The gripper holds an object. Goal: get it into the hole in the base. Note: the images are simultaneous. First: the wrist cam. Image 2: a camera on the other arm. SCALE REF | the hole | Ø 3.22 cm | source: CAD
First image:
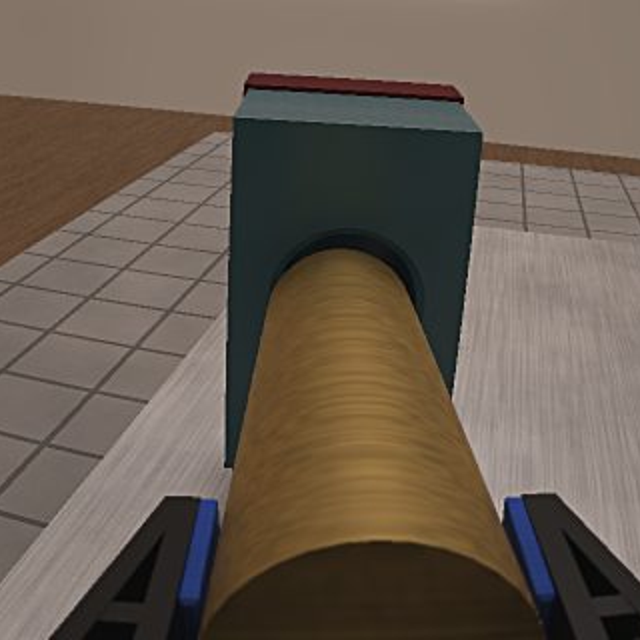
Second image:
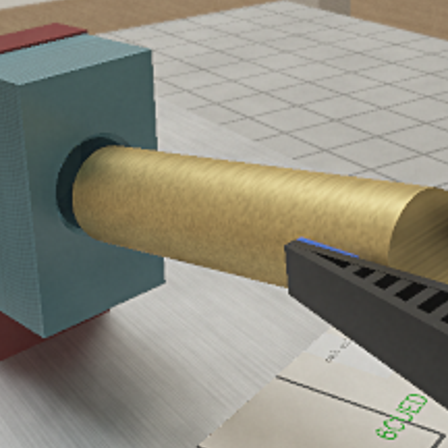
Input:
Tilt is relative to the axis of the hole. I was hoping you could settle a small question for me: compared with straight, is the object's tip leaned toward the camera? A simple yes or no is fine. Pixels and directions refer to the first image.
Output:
No

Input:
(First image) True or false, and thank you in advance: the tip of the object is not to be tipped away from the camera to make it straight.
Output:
True

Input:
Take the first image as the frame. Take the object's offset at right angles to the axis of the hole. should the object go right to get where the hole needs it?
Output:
yes
